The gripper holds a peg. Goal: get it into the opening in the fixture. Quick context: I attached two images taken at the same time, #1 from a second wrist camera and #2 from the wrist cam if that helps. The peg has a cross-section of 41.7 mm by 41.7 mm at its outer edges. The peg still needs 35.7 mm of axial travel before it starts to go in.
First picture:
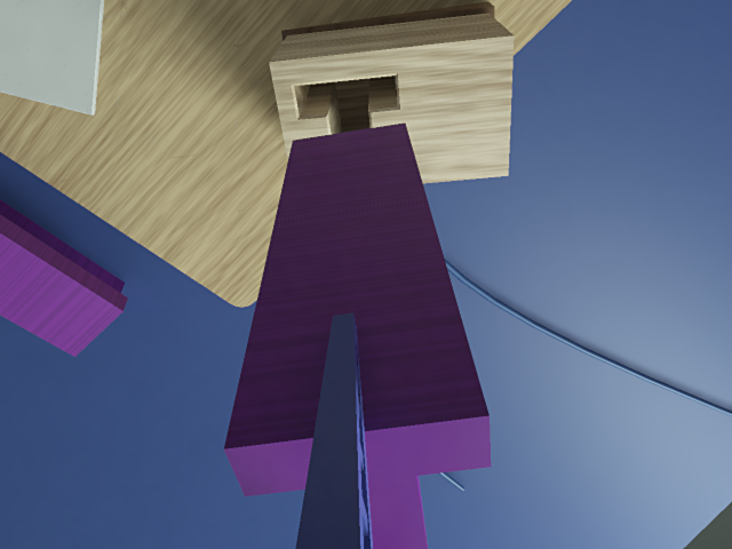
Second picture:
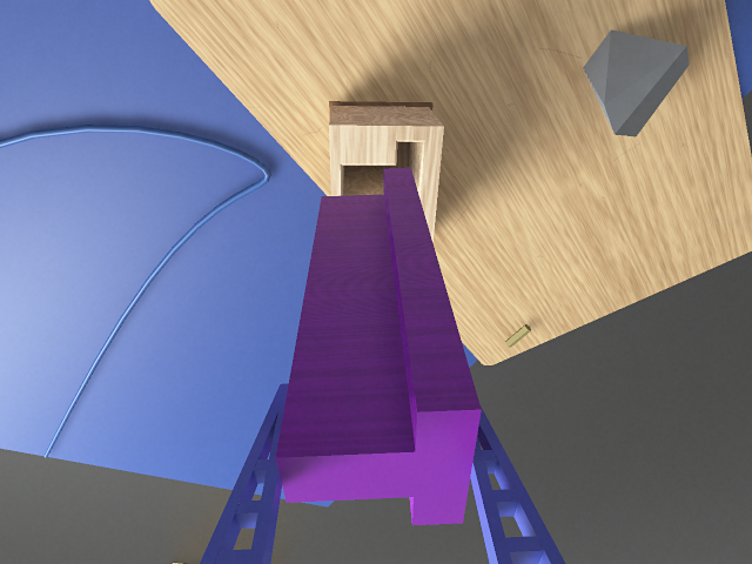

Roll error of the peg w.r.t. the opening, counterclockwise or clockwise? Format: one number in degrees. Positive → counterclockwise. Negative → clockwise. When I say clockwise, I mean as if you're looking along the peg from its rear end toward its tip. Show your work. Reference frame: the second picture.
Across its tip, its midline runs from x=323, y=212 to x=410, y=209
Matched to the opening, that would run from x=322, y=211 to x=410, y=211
So it's rolled about 2° counterclockwise
Answer: 2

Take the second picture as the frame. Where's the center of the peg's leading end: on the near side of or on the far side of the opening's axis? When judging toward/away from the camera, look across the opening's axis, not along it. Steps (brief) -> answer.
The second picture: tip at x=366, y=211, opening at x=381, y=181
The first picture: tip at x=357, y=183, opening at x=350, y=131
Let g be the gap along the axis, d the offset away from the second picture's camera, and s the offset to the right in the second picture
s ≈ -9.0 mm
In the second picture it looks 12.7 mm out along the axis: 0.32 g + 0.95 d + 0.05 s = 12.7
In the first picture it looks 19.1 mm out along the axis: 0.33 g - 0.32 d - 0.89 s = 19.1
Solving: g = 35.4 mm, d = 1.9 mm
Answer: far side

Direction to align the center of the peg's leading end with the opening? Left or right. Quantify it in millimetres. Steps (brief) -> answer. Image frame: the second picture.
Tip at x=366, y=211, opening at x=381, y=181
Gap along the axis ≈ 35.7 mm
Pushed straight in, it lands at x=365, y=186
Its miss has a component of 16.5 px left
Scale that way ≈ 1.83 px/mm
Offset = 16.5 / 1.83 = 9.0 mm
Answer: 9.0 mm right

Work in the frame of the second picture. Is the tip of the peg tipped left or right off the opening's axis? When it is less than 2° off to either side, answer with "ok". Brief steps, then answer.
Tip at x=366, y=211
50 mm back along its center line: x=368, y=266
If it were straight, that would be at x=369, y=261
The difference has a component of 1.4 px left
At about 2.6 px/mm, that's 1.4 / 2.6 = 0.5 mm
Its rear end leans asin(0.5 / 50) = 1° that way, so its tip points right
Answer: ok

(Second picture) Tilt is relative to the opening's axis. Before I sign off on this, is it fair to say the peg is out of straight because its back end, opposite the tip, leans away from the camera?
Yes
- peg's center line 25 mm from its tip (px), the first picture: x=359, y=213
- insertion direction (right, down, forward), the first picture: [0.01, -0.55, 0.83]
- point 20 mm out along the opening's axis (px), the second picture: x=383, y=194
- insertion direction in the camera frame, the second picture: [-0.04, -0.52, 0.86]
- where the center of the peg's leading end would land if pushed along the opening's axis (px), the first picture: x=359, y=149
